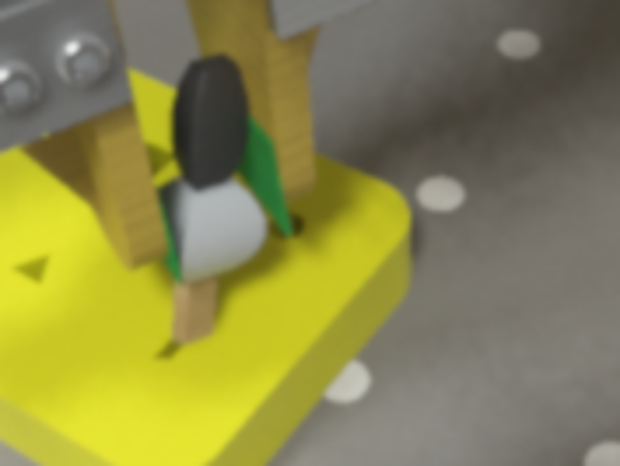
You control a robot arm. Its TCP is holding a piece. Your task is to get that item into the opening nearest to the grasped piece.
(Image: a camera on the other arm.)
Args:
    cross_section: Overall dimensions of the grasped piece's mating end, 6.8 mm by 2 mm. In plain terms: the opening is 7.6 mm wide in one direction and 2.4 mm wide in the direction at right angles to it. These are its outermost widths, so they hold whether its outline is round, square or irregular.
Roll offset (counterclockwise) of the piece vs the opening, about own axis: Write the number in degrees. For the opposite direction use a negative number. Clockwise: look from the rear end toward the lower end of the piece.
-20

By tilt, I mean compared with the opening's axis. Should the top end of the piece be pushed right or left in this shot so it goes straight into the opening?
Left.

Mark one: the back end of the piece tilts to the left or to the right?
right

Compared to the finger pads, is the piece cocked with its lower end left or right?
Left

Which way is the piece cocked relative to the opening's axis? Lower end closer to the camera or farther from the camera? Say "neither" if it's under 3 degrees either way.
Closer

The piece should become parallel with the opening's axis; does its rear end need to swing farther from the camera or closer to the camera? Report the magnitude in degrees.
Closer, 11 degrees

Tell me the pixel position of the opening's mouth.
[174, 345]

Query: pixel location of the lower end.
[195, 336]

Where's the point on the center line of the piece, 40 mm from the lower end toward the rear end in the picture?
[212, 94]

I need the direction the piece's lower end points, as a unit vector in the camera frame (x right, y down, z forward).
[-0.11, 0.84, 0.53]

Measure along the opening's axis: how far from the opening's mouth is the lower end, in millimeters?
1.0 mm

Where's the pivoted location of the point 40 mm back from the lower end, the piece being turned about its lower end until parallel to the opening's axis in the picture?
[156, 135]

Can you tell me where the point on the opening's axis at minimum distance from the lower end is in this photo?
[173, 340]

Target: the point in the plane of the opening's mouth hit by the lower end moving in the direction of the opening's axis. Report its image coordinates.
[196, 340]

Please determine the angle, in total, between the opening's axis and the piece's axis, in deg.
16 degrees
